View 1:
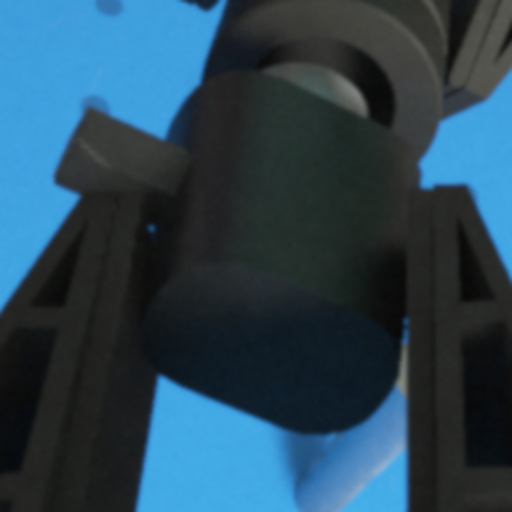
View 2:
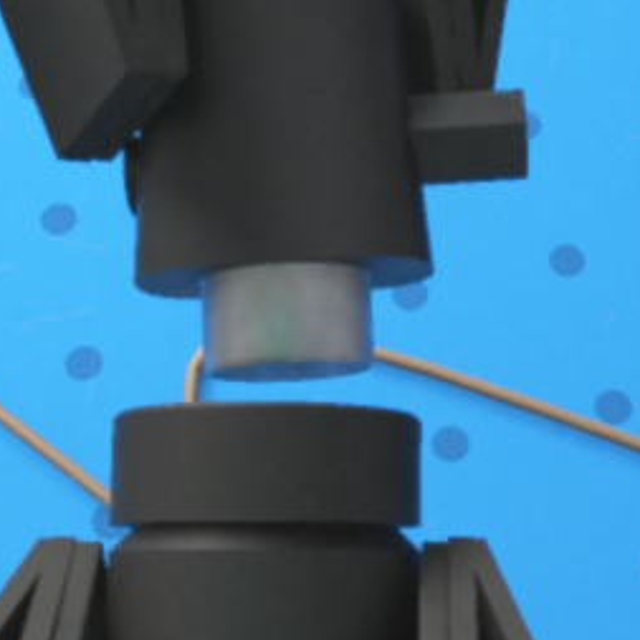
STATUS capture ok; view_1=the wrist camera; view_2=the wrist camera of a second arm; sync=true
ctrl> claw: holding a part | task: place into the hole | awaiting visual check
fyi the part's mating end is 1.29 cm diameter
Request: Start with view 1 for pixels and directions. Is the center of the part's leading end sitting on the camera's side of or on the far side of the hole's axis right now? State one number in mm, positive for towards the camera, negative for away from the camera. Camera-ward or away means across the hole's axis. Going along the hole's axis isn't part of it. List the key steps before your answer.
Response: View 1: tip at (299, 118), hole at (320, 102)
View 2: tip at (290, 372), hole at (268, 416)
Let g be the gap along the axis, d the offset away from view 1's camera, and s the offset to the right in view 1
s ≈ -1.6 mm
In view 1 it looks 1.8 mm out along the axis: 0.55 g + 0.84 d + 0.01 s = 1.8
In view 2 it looks 3.3 mm out along the axis: 1.0 g - 0.1 d + 0.02 s = 3.3
Solving: g = 3.3 mm, d = 0.0 mm
Answer: 0.0
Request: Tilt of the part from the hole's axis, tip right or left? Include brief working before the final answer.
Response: Tip at (299, 118)
30 mm back along its center line: (271, 349)
If it were straight, that would be at (248, 341)
The difference has a component of 23.8 px right
At about 13.52 px/mm, that's 23.8 / 13.52 = 1.8 mm
Its rear end leans asin(1.8 / 30) = 3° that way, so its tip points left
Answer: Left
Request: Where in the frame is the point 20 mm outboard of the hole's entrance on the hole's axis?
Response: (292, 234)
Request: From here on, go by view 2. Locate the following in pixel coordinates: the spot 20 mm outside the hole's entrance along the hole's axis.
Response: (273, 156)
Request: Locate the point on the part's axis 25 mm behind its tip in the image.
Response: (275, 53)
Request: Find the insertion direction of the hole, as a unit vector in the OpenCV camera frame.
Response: [0.00, 0.98, -0.18]
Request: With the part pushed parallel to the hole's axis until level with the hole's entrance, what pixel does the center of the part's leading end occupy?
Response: (289, 417)
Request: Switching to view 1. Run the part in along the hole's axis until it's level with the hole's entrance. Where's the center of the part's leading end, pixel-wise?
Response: (303, 99)
